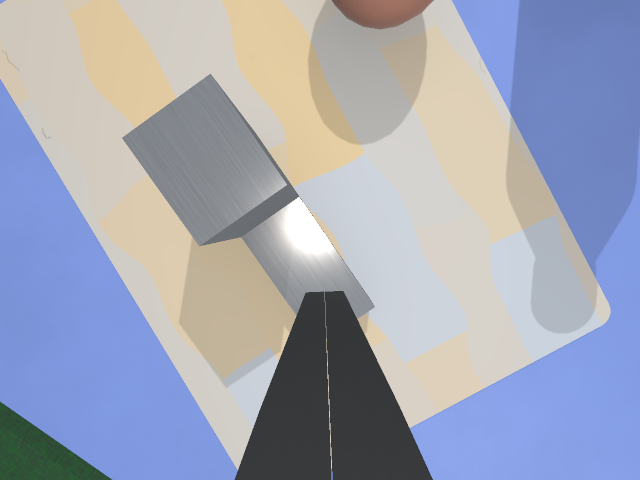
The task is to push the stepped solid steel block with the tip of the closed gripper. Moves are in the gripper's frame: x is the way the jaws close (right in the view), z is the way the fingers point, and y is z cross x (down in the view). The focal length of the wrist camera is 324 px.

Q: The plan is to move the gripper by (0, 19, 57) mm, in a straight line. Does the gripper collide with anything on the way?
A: Yes

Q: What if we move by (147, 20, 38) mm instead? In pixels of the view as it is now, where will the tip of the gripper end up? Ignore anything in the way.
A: (616, 281)

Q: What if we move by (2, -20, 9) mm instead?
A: (328, 242)
